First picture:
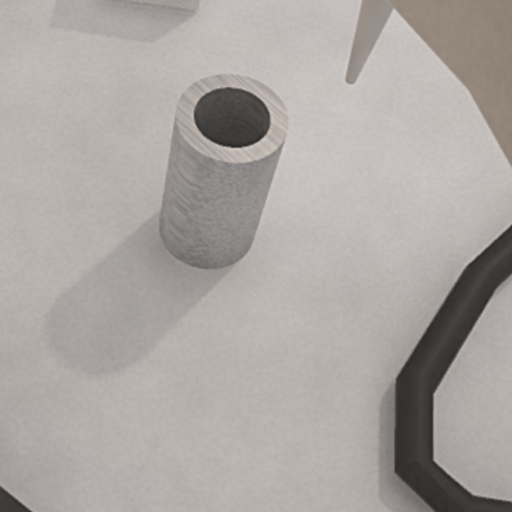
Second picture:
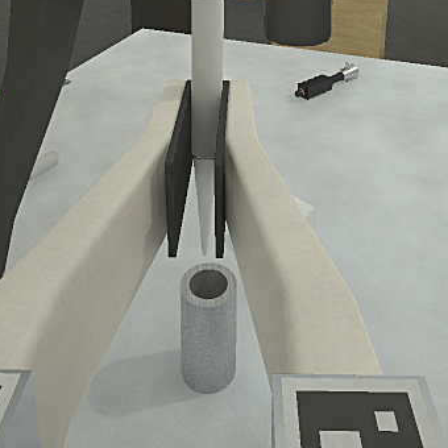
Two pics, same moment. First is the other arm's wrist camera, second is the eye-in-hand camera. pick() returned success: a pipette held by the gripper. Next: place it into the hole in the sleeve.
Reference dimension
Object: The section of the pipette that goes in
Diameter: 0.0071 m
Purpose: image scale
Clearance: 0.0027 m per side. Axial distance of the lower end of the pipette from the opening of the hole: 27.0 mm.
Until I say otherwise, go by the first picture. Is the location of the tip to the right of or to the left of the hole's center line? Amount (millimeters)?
right, 14.6 mm
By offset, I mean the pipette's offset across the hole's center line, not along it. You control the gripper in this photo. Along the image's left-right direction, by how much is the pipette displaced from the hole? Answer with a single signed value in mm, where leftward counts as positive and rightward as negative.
-14.6 mm
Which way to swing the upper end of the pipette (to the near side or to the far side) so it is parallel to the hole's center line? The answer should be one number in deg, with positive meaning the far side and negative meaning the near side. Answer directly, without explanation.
-1
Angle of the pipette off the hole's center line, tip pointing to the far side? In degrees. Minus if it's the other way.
-1
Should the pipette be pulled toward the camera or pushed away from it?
pushed
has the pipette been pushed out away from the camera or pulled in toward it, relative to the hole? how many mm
pulled in toward the camera, 11.8 mm
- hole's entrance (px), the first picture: (232, 117)
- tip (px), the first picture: (350, 80)
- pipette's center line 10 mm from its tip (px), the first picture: (371, 22)
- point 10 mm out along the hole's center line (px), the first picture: (241, 75)
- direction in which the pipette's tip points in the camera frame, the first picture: [-0.03, 0.53, 0.85]
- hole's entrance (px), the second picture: (208, 283)
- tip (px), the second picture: (204, 253)
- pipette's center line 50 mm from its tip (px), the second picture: (207, 84)
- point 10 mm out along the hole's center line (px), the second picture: (208, 257)
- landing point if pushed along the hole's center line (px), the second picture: (205, 334)
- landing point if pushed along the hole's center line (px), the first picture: (305, 199)
